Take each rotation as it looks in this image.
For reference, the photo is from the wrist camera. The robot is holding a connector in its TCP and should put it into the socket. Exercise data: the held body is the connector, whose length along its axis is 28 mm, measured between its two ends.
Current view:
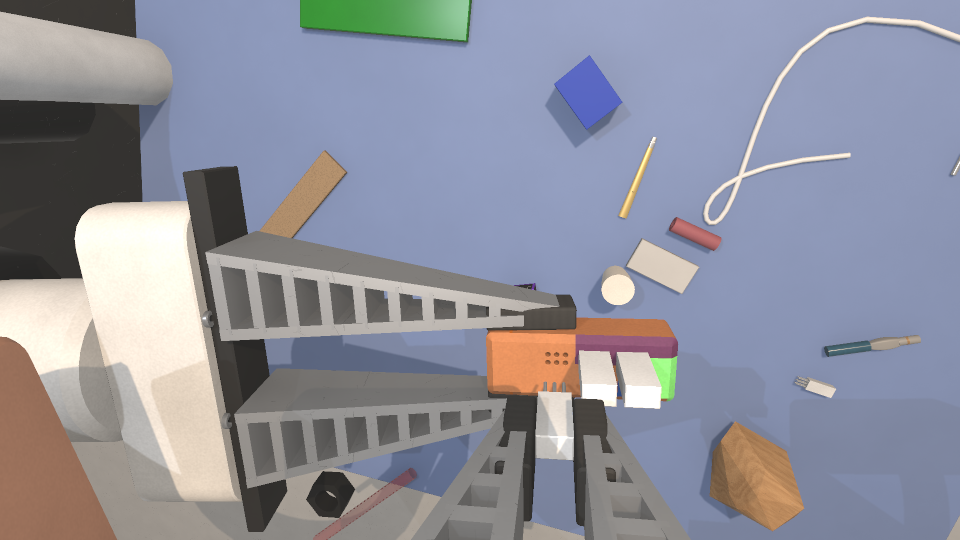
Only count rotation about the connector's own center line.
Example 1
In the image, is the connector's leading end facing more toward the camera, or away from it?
away
